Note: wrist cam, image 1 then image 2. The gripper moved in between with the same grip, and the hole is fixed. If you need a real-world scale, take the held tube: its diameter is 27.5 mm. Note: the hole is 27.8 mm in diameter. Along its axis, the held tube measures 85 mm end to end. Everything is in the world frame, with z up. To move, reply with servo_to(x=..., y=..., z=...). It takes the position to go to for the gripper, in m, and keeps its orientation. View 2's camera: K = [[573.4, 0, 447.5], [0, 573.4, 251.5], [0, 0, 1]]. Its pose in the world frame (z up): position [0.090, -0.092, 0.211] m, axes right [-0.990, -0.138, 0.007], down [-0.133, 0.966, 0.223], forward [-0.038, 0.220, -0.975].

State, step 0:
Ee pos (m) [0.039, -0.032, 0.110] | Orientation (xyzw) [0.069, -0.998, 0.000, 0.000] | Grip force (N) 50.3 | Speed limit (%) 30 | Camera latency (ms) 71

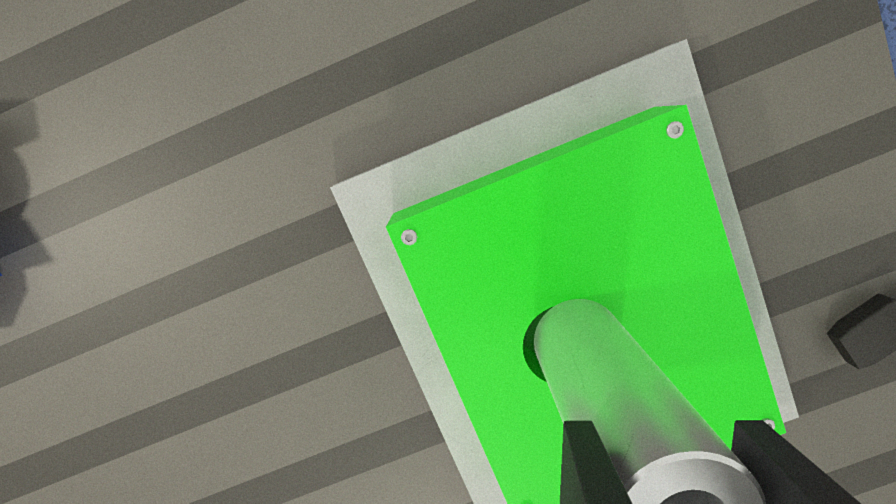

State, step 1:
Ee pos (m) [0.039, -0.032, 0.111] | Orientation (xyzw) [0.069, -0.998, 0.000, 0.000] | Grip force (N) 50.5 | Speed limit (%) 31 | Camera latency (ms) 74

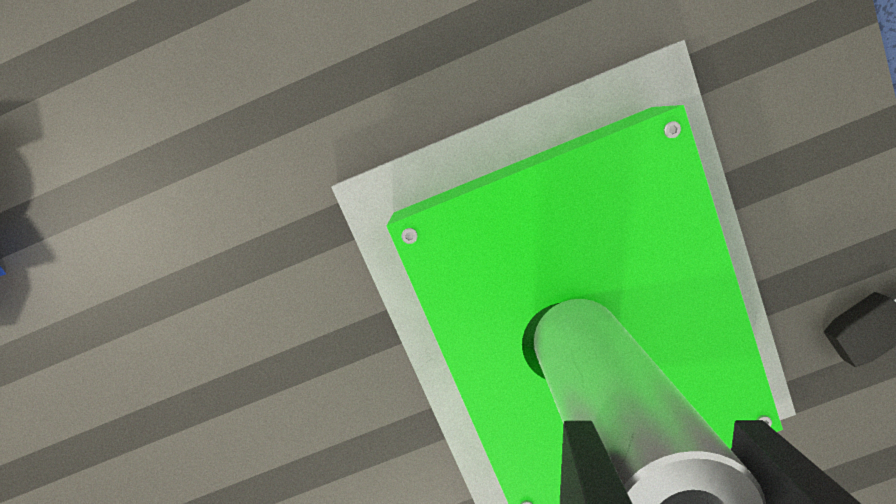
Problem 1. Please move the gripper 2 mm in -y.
servo_to(x=0.039, y=-0.034, z=0.111)
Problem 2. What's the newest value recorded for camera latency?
74 ms
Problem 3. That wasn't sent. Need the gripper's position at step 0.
[0.039, -0.032, 0.110]
